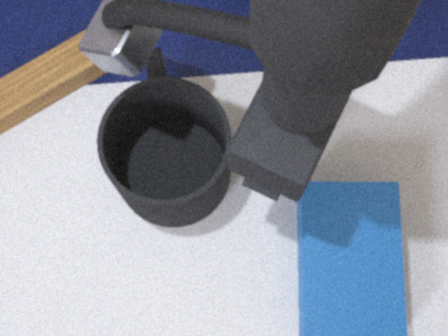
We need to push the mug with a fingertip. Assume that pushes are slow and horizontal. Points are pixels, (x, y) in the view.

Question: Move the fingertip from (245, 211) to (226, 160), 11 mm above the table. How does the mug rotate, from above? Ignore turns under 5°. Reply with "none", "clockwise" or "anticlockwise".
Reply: anticlockwise
